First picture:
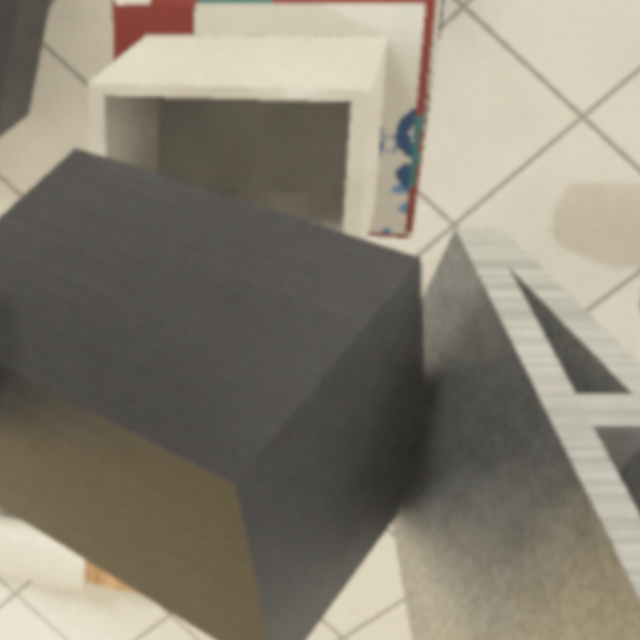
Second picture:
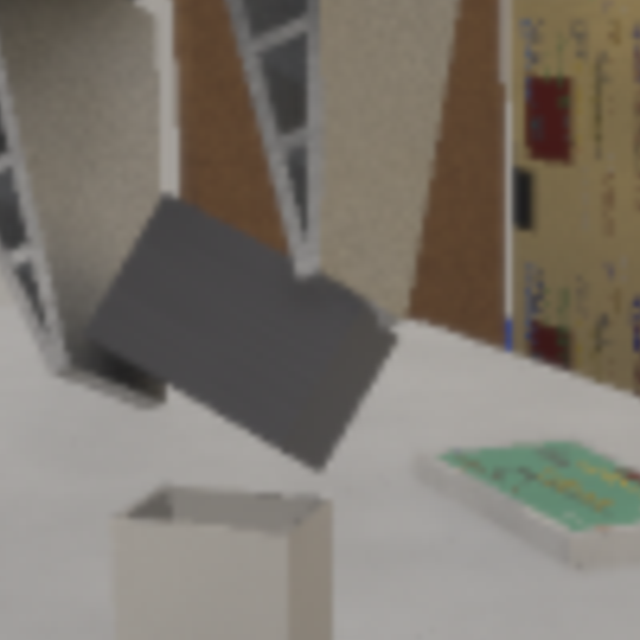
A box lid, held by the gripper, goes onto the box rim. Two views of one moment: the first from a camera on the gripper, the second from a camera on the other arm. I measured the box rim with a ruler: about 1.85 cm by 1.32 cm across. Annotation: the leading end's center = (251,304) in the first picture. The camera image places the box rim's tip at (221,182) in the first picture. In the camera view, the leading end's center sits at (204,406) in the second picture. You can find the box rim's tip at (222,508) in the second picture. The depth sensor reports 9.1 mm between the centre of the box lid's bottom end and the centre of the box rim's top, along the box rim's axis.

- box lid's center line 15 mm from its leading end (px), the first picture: (100,472)
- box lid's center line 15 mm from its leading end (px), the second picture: (278,278)
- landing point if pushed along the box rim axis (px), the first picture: (273,252)
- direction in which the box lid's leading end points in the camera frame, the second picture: [-0.49, 0.85, 0.18]
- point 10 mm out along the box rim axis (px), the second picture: (219,409)
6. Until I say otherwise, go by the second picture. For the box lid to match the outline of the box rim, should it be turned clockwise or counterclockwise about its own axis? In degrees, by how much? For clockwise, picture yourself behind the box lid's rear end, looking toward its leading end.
0°
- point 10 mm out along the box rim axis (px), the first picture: (190,233)
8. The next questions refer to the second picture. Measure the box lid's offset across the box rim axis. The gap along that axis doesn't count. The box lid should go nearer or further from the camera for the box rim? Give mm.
Nearer, 6 mm.
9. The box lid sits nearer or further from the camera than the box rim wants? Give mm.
Further, 6 mm.
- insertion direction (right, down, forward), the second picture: [0.06, 0.94, 0.34]
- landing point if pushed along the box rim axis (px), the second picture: (207,492)
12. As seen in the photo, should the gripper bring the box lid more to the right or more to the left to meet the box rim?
It should bring it more to the right.
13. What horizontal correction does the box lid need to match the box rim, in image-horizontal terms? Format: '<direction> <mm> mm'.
right 1 mm
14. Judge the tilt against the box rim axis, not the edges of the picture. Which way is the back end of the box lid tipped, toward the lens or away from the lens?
Away from the lens
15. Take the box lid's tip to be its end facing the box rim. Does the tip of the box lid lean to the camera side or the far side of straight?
It leans to the camera side, by 12°.
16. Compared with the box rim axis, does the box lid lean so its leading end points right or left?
left
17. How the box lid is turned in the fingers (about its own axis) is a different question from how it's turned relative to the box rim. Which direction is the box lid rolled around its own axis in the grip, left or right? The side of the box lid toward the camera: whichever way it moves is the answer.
right
